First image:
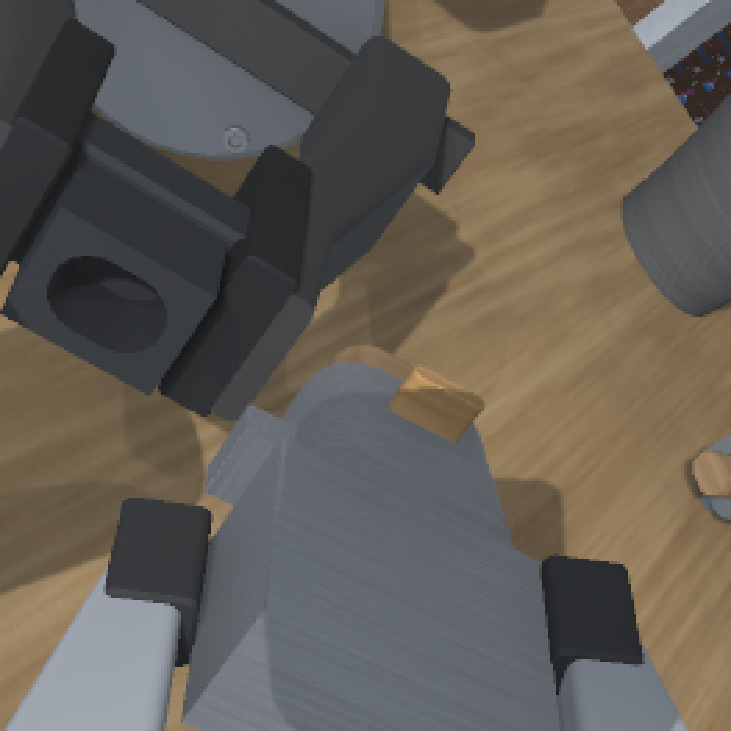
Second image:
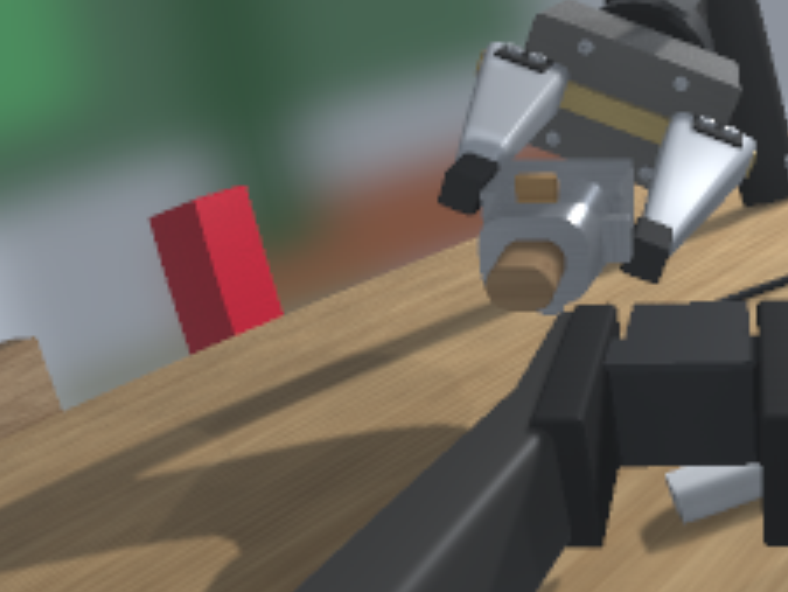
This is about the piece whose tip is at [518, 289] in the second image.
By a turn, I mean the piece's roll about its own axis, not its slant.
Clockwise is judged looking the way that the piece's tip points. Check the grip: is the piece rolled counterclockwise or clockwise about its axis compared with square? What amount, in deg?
21° clockwise
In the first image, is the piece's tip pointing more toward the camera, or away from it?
Away
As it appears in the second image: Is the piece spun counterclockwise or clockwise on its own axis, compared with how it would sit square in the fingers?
Counterclockwise
